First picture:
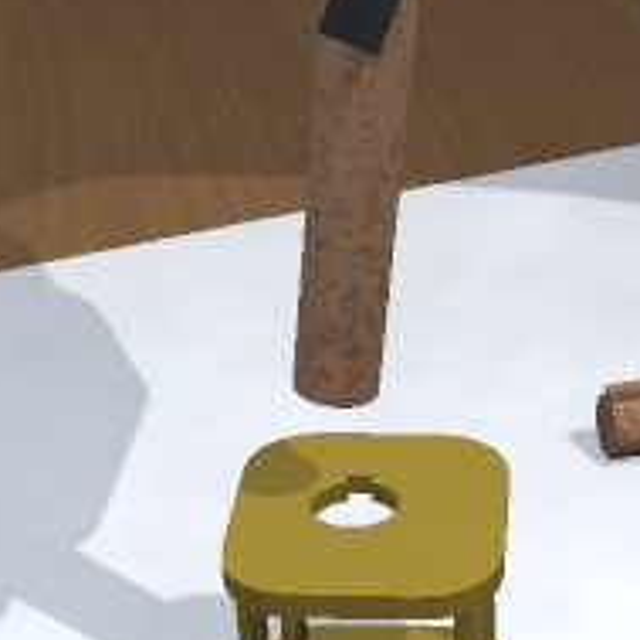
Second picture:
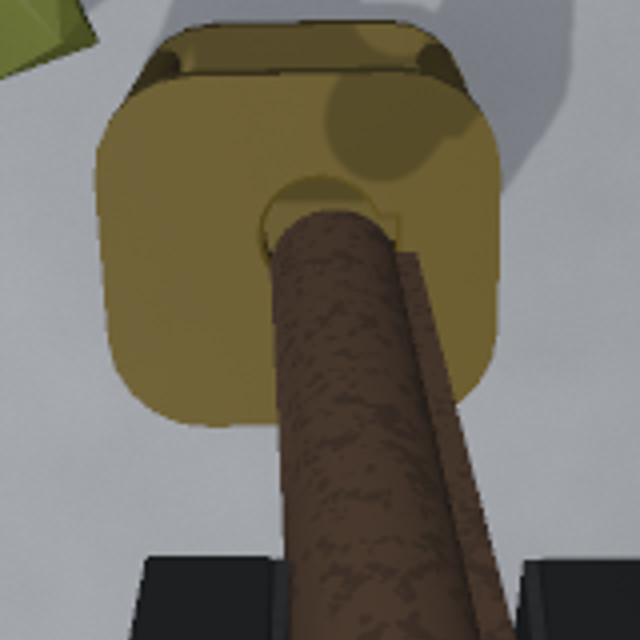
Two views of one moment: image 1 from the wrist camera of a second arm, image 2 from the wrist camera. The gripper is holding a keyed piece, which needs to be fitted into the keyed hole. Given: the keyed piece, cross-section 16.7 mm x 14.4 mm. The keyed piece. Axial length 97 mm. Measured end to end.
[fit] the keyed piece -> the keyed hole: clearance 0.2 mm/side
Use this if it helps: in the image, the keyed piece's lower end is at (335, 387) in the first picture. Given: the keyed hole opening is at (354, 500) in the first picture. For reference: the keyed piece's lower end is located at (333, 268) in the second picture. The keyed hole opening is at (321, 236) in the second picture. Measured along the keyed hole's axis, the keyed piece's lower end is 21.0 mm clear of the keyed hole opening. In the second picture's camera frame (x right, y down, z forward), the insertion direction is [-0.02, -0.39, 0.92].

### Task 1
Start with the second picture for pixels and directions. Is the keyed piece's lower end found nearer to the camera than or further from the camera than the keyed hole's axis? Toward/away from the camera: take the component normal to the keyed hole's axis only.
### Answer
Nearer
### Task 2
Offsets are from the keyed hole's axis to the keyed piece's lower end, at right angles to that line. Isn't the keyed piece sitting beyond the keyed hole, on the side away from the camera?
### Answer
No
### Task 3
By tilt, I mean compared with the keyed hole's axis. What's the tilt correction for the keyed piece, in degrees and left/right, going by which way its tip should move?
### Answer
2° right
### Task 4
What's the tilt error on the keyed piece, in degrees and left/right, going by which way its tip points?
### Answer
2° left
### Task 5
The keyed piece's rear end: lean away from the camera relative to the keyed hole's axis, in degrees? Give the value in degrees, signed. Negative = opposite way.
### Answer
7
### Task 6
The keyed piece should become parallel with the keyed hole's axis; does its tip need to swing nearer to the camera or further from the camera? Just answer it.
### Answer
Further
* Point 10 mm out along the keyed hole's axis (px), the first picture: (351, 449)
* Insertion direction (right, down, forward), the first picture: [0.00, 0.82, 0.58]
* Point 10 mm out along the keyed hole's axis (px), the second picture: (321, 259)
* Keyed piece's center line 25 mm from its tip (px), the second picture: (347, 371)
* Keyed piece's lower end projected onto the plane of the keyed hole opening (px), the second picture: (331, 219)
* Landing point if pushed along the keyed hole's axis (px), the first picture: (342, 496)
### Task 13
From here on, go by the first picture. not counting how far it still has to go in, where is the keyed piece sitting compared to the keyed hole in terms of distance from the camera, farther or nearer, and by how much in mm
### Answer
farther, 1.6 mm
